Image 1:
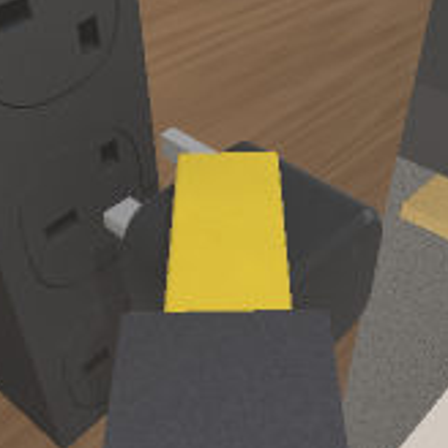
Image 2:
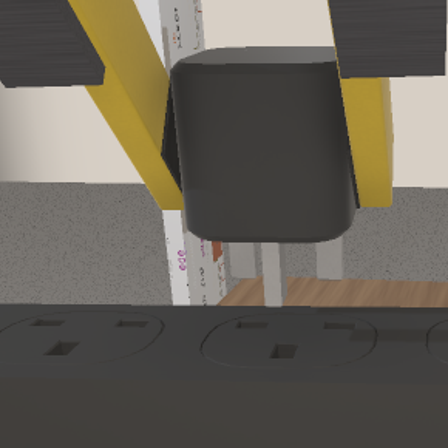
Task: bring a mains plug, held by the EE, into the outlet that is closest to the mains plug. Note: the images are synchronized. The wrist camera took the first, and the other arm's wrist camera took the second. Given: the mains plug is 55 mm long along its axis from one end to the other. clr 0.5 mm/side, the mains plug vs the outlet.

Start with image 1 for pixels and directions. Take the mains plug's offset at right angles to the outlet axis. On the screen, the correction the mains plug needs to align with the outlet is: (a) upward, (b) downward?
(b) downward
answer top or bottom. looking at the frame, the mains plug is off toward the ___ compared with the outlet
top
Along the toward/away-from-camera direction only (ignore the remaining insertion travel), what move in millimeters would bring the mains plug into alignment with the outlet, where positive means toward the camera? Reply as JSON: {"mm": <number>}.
{"mm": 3.1}
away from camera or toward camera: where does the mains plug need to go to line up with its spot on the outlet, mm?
toward camera, 3.1 mm
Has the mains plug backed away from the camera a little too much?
Yes
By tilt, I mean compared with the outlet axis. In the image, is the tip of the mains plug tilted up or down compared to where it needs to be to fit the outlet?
up
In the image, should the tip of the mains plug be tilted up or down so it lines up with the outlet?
down
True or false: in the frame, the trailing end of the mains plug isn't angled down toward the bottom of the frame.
False
